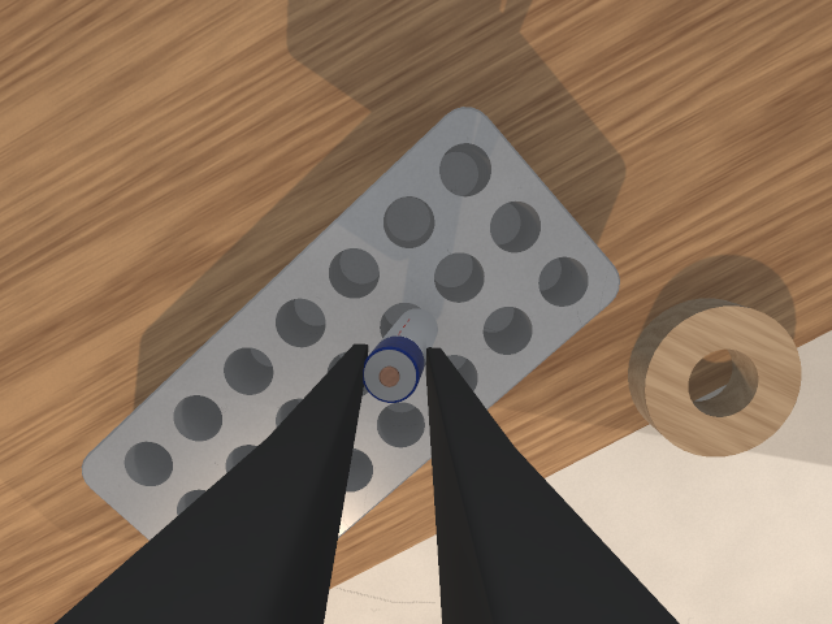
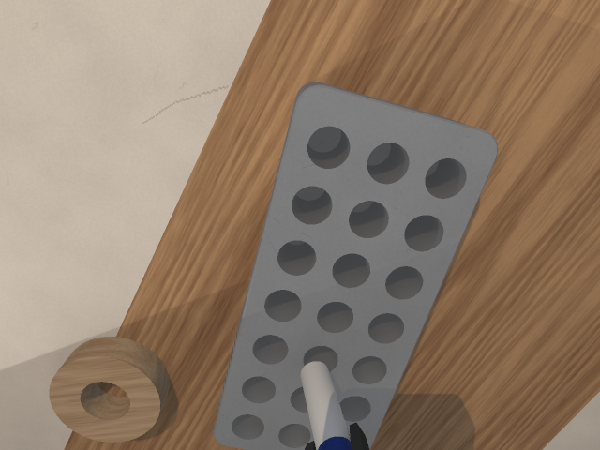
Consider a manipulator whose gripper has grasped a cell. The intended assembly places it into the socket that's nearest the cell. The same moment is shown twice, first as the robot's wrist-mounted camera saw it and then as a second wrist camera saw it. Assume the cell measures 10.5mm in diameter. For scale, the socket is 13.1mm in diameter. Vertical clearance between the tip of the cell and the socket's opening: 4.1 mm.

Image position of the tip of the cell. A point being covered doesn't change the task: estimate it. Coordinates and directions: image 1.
(417, 328)
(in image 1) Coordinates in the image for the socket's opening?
(404, 327)
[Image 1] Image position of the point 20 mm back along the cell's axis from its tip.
(407, 345)
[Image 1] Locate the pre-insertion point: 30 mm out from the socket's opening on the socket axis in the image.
(404, 358)
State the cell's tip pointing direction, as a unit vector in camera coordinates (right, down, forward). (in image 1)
[0.11, -0.15, 0.98]
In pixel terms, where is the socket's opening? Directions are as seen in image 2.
(320, 360)
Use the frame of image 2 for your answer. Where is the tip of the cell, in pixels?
(314, 372)
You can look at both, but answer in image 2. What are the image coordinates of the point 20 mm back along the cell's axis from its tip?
(325, 413)
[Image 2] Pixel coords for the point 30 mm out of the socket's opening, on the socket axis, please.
(326, 426)
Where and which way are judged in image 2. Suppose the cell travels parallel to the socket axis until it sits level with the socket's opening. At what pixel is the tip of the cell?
(314, 365)
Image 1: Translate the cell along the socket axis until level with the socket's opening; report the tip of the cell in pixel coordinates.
(417, 325)
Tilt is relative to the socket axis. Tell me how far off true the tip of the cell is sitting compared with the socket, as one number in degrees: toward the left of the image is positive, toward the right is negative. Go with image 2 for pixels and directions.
7.6°
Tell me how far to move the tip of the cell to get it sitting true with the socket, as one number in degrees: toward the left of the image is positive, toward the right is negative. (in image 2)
-7.6°
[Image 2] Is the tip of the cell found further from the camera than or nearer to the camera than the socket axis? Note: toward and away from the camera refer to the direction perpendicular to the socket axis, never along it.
Further
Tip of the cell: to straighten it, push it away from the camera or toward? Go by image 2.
Toward
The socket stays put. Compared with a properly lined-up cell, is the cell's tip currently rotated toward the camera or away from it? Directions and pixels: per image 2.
The tip is rotated 2.1° away from the camera.
